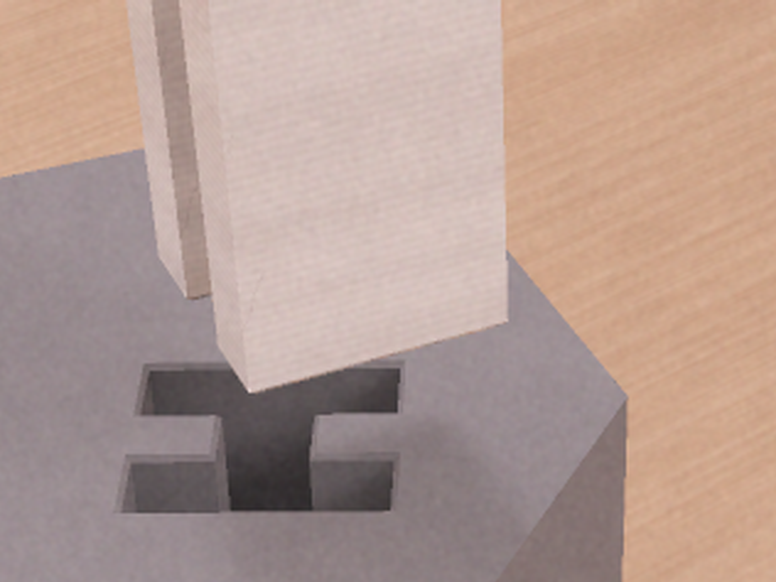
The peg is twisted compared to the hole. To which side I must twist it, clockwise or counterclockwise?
Clockwise
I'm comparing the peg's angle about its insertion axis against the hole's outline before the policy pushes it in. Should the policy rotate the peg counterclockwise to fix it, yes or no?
No.
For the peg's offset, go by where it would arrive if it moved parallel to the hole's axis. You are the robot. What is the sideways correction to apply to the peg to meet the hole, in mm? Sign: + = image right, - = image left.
-4.3 mm
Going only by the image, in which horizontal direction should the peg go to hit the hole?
Leftward
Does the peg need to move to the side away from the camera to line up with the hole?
Yes
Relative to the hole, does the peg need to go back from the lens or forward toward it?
Back from the lens, 1.8 mm.
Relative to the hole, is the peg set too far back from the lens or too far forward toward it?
Too far forward toward the lens, 1.8 mm.
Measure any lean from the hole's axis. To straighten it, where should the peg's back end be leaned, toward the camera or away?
It should be leaned away from the camera.
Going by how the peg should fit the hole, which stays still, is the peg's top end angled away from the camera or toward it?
The top end is angled 3 degrees toward the camera.
